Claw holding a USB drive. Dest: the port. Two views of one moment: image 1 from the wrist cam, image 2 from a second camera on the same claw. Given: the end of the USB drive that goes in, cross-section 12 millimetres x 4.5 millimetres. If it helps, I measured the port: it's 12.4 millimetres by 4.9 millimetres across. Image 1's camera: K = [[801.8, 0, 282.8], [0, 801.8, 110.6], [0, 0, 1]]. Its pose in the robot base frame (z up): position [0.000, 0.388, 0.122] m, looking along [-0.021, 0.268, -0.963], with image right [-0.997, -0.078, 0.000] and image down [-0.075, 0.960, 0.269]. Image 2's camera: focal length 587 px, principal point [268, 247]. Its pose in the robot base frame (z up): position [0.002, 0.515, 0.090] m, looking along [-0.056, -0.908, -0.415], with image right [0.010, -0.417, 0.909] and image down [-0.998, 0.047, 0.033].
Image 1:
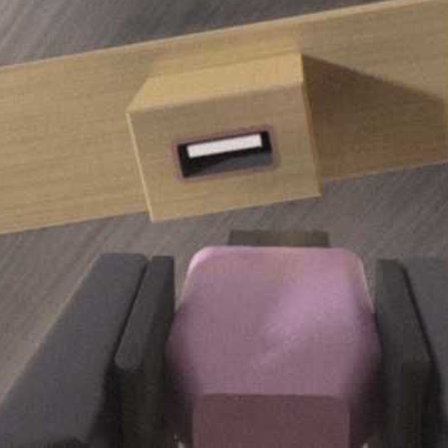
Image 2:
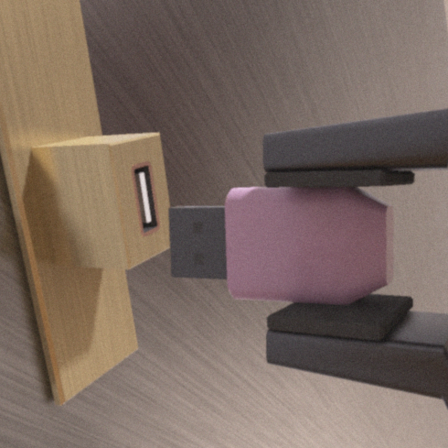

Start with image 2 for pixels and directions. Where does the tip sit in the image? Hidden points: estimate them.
[175, 241]
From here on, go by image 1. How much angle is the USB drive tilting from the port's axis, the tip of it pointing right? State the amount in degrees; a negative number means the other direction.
+0.8
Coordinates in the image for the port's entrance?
[225, 154]
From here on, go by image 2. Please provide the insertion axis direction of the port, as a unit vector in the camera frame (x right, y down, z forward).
[-0.91, -0.03, 0.42]
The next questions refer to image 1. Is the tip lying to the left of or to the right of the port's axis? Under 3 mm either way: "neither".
Right
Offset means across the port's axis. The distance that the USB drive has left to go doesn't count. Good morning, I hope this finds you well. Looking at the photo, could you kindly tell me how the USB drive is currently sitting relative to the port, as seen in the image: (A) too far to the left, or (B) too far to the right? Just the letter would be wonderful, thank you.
B
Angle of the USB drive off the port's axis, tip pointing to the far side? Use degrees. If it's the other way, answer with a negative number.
+3.4
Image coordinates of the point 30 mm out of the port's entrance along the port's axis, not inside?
[203, 255]
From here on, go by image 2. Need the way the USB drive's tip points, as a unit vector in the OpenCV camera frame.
[-0.93, -0.02, 0.36]
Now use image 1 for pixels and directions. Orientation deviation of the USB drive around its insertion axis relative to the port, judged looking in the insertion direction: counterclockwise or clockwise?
clockwise
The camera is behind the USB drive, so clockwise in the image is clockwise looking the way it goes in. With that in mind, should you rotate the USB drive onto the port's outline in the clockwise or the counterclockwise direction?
Rotate it in the counterclockwise direction.
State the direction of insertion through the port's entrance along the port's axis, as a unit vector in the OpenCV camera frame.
[0.00, -0.27, 0.96]
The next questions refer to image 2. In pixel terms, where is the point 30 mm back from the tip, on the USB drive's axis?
[343, 244]
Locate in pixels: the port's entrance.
[146, 198]
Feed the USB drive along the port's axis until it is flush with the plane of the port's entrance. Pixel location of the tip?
[121, 239]
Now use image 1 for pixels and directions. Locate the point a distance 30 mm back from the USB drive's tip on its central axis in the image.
[272, 382]
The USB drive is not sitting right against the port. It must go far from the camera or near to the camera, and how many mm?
Near to the camera, by 7.1 mm.
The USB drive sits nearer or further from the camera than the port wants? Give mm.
Further, 7.1 mm.
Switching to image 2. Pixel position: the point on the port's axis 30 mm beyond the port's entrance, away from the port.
[289, 198]
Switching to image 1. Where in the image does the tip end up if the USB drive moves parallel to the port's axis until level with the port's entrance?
[278, 210]
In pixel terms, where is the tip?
[278, 247]
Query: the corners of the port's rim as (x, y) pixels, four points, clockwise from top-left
[175, 144], [268, 129], [274, 164], [183, 179]
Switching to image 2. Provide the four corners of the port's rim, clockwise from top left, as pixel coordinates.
[133, 169], [148, 164], [157, 226], [143, 233]
